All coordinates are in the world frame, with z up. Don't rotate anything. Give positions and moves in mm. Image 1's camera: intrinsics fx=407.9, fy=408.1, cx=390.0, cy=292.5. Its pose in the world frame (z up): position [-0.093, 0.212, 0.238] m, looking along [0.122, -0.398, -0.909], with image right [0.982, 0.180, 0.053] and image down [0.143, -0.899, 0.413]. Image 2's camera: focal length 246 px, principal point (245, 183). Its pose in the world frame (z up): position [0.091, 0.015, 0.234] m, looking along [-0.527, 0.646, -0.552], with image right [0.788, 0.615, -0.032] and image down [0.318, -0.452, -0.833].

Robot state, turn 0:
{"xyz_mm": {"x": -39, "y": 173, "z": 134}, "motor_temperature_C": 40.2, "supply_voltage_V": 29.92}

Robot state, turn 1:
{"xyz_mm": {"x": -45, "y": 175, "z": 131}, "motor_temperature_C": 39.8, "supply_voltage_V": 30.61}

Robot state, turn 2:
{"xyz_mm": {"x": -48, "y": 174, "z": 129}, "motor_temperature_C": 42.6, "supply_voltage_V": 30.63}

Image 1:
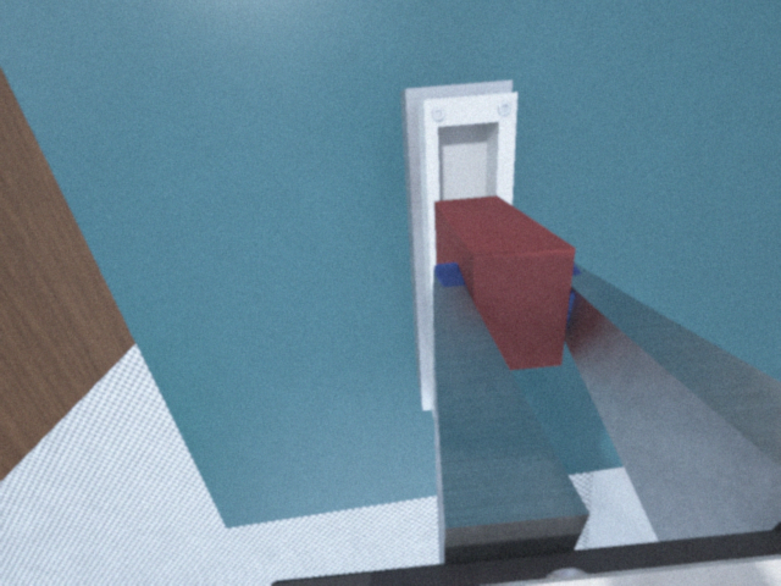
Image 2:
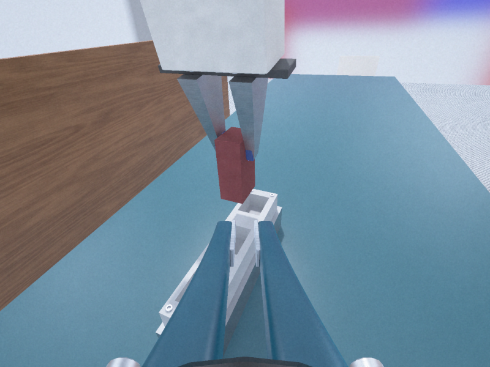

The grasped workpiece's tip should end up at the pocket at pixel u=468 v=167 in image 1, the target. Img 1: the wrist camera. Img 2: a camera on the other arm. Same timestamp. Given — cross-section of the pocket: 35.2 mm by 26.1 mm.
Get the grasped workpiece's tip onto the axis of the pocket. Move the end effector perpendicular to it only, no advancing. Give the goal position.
{"x": -46, "y": 198, "z": 129}
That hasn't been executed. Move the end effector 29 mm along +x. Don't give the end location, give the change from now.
{"x": 29, "y": 0, "z": 0}
